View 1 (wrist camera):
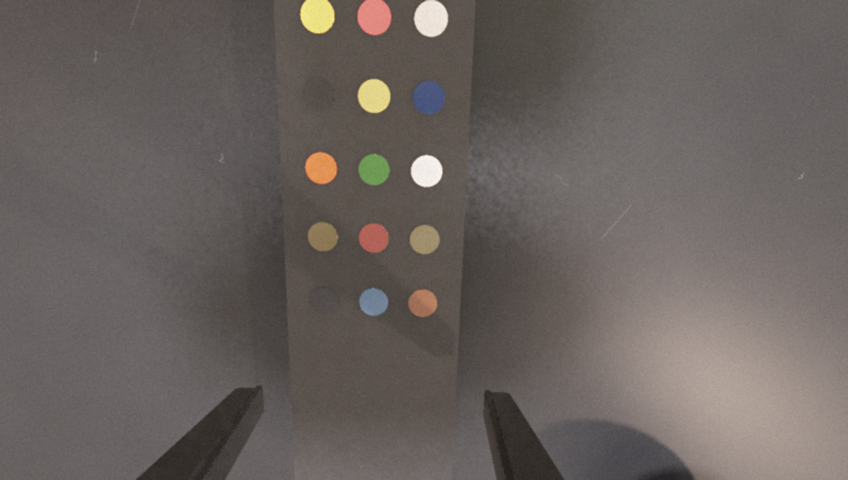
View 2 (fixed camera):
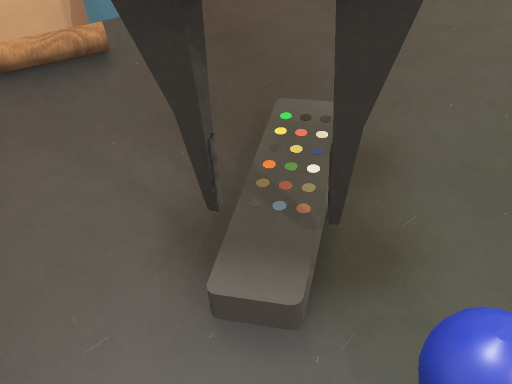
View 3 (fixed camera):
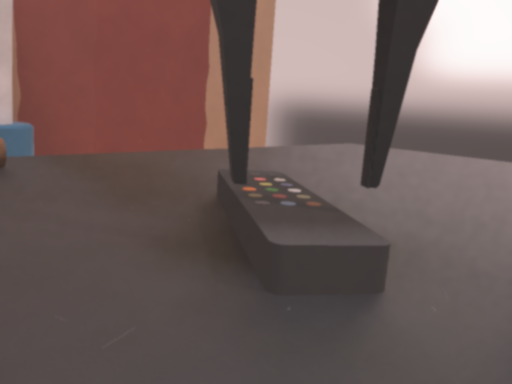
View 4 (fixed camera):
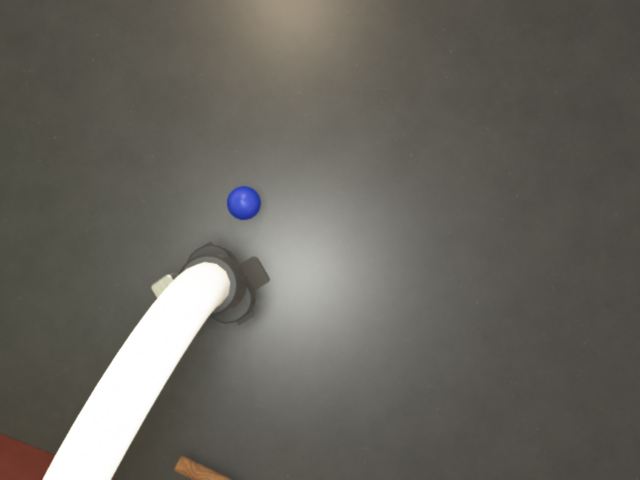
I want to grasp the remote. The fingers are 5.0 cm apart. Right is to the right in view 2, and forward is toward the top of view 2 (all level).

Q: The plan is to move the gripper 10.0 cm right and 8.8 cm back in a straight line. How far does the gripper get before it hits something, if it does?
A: About 8.4 cm
